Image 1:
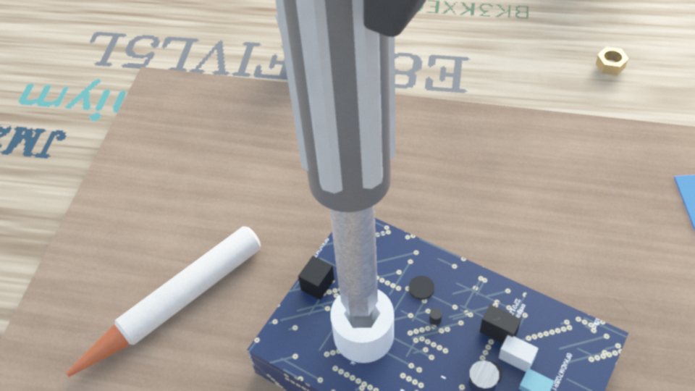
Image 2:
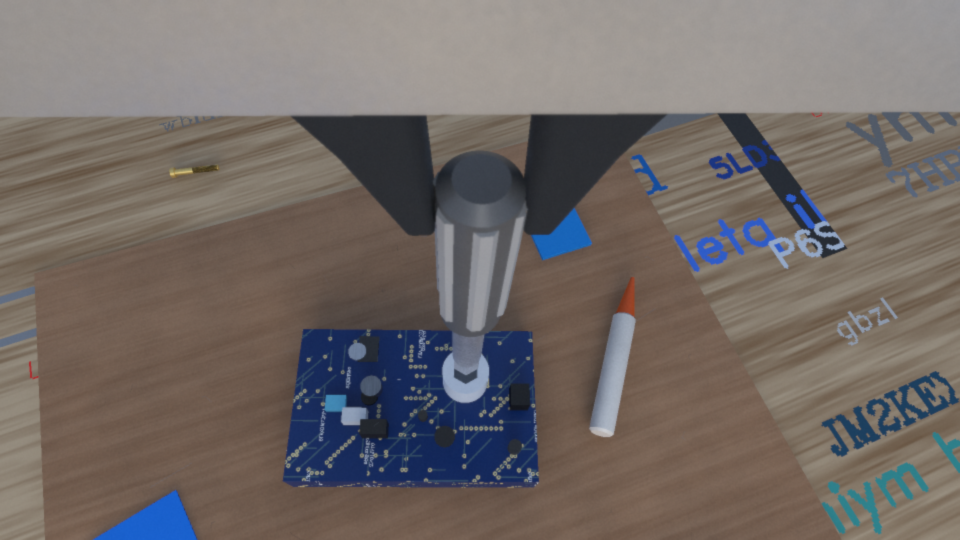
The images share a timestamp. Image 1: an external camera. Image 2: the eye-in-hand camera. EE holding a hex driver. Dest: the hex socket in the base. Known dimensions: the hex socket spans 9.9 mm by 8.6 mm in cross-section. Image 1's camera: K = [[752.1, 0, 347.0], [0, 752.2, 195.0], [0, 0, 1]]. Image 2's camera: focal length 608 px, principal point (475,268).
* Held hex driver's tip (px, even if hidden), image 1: (359,302)
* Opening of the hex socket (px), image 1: (362,313)
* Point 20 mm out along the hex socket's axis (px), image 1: (359,275)
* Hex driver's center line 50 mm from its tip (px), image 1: (349,181)
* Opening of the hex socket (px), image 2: (465,370)
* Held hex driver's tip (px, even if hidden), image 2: (466,362)
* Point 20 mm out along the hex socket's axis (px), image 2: (466,352)
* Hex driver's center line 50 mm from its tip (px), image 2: (470,308)
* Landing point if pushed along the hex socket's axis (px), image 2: (465,368)
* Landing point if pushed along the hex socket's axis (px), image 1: (360,316)

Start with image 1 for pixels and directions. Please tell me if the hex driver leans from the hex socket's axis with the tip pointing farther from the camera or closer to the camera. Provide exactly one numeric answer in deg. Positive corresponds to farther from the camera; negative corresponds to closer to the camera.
-1

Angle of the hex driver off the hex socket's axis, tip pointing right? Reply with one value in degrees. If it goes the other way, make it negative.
0
